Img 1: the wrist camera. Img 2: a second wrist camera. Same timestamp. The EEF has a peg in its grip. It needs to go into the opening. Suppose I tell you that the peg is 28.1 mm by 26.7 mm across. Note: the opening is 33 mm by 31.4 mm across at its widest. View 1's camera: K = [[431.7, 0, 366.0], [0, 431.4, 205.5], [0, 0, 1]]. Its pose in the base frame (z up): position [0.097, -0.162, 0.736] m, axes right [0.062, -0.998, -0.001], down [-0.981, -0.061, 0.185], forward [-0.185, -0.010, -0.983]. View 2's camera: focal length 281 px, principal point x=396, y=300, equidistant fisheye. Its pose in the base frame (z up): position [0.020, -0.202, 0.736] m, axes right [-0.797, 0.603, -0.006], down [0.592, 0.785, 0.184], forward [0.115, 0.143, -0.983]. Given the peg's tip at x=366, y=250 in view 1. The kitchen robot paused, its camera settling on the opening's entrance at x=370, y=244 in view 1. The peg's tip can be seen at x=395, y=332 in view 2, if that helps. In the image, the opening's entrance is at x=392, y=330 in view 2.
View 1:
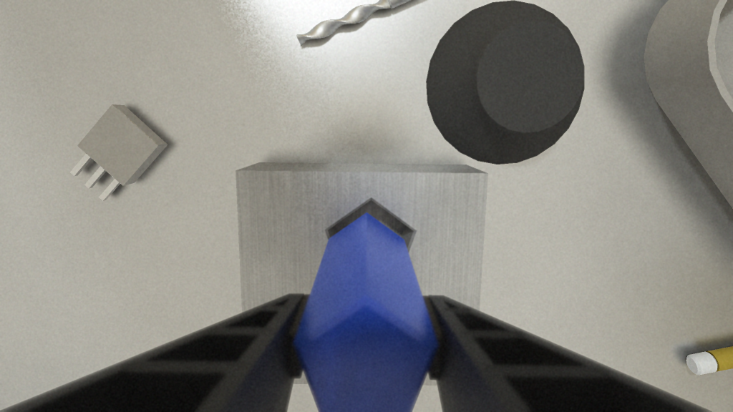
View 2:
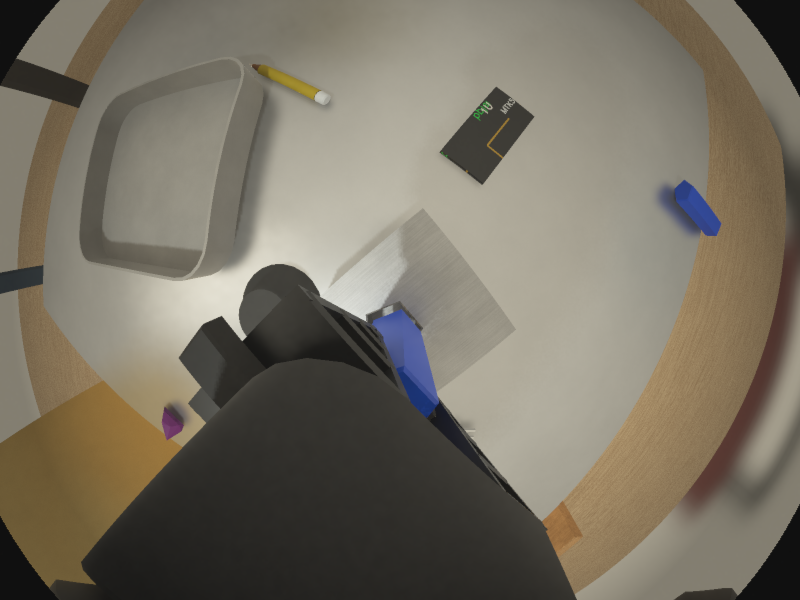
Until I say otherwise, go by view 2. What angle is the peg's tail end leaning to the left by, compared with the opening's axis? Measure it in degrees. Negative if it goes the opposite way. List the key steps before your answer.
Tip at x=395, y=332
30 mm back along its center line: x=394, y=351
If it were straight, that would be at x=394, y=351
The difference has a component of 0.0 px to the left
At about 2.08 px/mm, that's 0.0 / 2.08 = 0.0 mm
Its tail end leans asin(0.0 / 30) = 0° that way
Answer: 0
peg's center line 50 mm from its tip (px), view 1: x=366, y=304
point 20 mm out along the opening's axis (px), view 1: x=371, y=260
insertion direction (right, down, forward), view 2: [0.01, -0.18, 0.98]
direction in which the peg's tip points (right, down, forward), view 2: [0.01, -0.18, 0.98]
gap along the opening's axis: 3.2 mm
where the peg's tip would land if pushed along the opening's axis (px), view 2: x=395, y=331
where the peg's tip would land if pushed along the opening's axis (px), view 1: x=366, y=247
